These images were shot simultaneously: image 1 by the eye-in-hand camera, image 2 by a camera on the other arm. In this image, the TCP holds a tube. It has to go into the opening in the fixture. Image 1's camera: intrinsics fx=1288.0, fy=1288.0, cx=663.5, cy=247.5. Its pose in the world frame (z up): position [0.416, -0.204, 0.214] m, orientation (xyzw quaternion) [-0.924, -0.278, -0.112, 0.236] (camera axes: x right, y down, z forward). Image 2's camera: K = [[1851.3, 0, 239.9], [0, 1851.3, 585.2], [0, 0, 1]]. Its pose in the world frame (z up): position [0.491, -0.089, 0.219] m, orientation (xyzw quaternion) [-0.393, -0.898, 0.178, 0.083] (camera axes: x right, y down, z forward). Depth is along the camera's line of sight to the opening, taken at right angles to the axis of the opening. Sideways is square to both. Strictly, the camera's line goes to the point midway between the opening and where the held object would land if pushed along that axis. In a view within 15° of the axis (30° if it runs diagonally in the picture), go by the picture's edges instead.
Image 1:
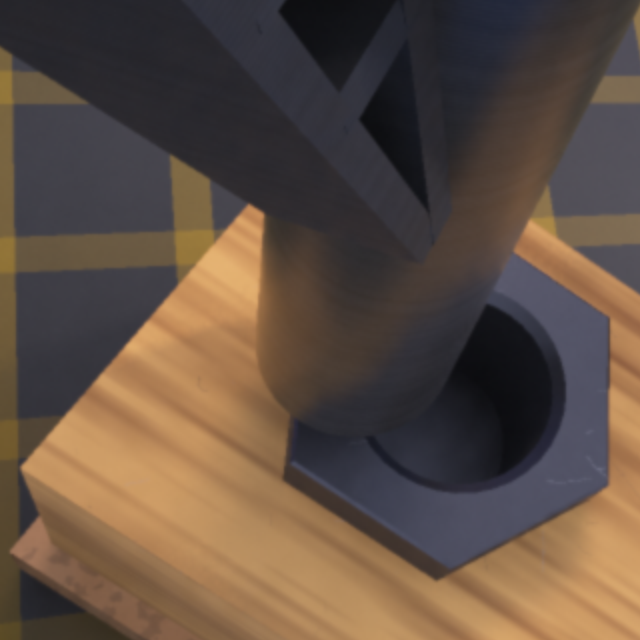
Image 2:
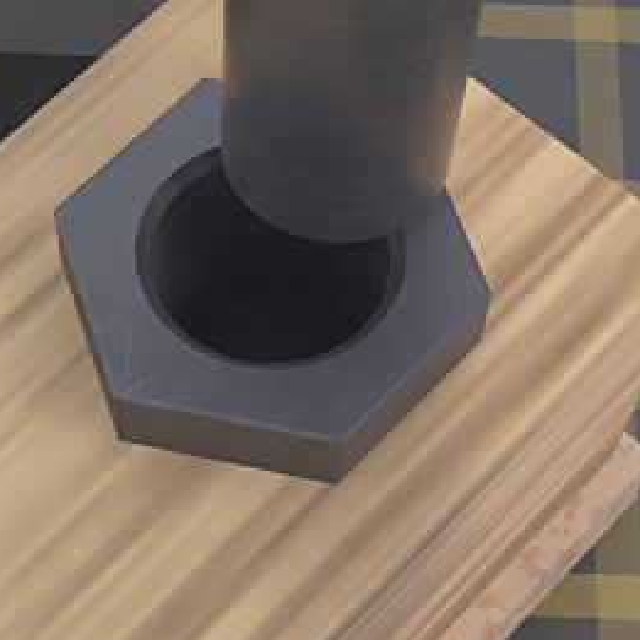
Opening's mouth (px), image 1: (461, 384)
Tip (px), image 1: (356, 342)
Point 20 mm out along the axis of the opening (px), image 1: (499, 330)
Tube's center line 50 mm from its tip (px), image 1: (412, 146)
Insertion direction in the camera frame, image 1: [-0.34, 0.37, 0.86]
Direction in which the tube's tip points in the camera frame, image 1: [-0.30, 0.38, 0.87]
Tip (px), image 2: (336, 147)
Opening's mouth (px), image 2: (270, 250)
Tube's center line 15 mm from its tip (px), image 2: (347, 40)
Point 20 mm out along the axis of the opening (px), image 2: (276, 119)
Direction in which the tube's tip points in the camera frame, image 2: [-0.02, 0.42, 0.91]
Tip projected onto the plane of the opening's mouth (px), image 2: (335, 150)
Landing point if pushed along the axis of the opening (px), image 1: (356, 344)
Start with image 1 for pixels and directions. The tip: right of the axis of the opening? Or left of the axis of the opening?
Left
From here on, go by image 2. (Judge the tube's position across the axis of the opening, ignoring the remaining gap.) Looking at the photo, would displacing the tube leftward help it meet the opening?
Yes
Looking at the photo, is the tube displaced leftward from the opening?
No
